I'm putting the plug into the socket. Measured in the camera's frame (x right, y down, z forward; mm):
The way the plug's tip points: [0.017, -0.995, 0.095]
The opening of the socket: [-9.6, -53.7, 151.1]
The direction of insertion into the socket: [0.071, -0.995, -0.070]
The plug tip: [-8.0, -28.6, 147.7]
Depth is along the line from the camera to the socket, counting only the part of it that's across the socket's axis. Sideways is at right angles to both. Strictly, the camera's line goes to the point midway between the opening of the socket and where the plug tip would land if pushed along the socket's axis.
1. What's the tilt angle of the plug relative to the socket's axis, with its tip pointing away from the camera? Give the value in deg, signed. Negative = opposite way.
9.7

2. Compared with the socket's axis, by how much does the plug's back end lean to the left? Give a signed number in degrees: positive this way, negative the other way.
-2.4

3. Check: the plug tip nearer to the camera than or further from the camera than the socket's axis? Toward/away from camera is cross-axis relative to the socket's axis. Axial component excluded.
nearer
